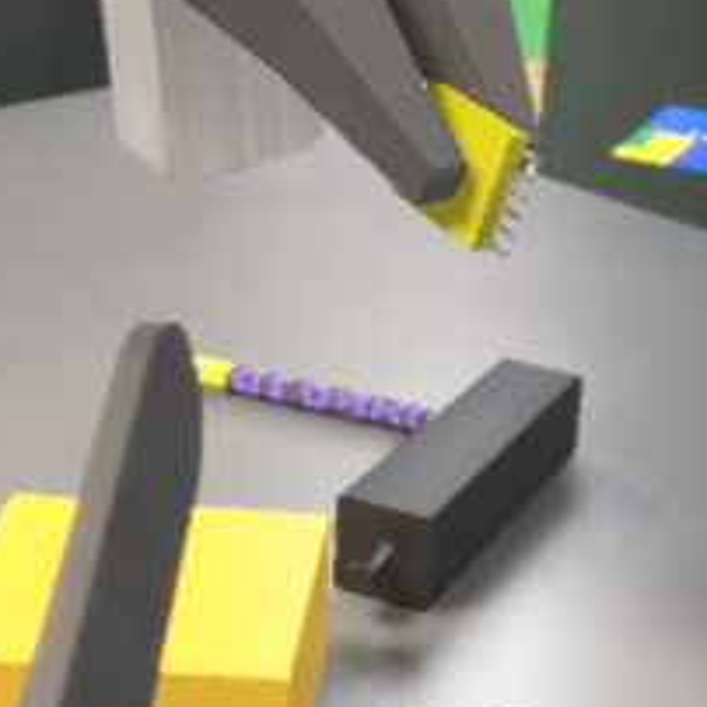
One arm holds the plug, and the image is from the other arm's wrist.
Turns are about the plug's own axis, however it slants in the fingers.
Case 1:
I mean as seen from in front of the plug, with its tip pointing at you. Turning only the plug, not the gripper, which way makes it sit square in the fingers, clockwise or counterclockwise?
counterclockwise
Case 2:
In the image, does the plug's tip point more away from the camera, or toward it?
toward
